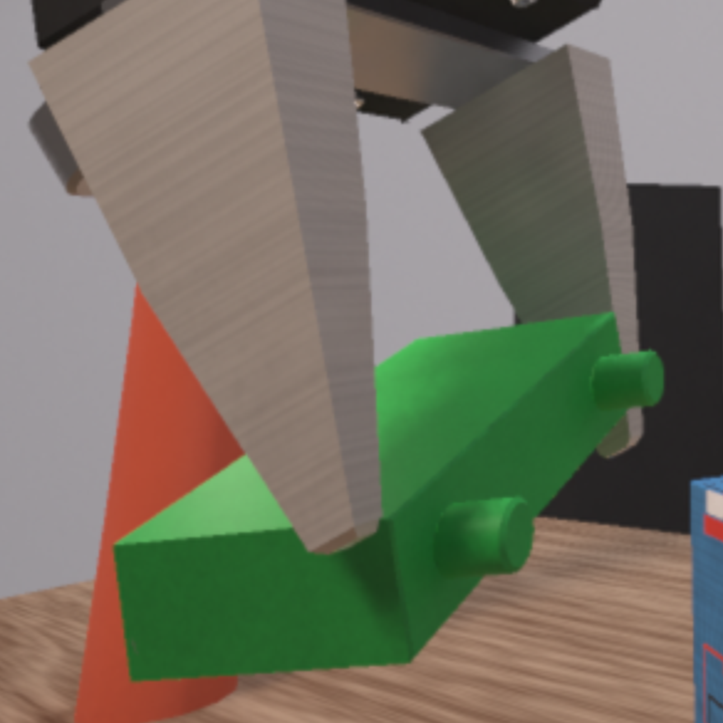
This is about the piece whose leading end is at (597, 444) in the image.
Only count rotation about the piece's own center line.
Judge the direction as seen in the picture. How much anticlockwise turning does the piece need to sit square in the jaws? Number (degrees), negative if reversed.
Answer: -18

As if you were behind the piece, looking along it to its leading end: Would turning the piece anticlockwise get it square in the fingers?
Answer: yes

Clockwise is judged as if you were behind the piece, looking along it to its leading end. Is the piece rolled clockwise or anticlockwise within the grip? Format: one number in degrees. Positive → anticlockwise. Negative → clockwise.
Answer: -18
